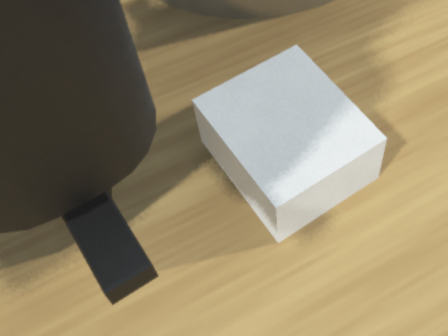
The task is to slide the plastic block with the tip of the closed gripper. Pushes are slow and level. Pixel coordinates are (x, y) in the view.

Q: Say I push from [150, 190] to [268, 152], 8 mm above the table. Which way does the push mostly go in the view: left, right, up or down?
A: right

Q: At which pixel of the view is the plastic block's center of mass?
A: [287, 139]

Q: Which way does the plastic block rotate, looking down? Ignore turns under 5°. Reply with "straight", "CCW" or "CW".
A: straight
